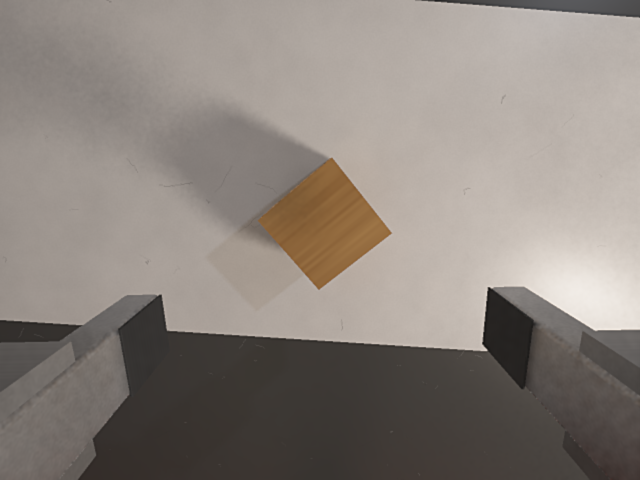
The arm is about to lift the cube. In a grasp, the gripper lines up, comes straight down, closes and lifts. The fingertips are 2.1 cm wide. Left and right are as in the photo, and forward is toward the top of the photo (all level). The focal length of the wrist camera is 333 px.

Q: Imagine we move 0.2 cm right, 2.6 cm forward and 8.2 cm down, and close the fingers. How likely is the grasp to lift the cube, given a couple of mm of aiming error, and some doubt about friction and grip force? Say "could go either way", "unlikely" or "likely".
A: likely

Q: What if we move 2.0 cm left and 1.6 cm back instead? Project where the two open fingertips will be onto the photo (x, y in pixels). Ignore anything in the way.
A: (113, 365) and (421, 358)

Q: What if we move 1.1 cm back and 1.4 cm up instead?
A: (149, 377) and (502, 370)

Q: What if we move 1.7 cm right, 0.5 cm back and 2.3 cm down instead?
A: (234, 307) and (498, 301)

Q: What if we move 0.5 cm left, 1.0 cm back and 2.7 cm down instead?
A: (186, 314) and (439, 308)
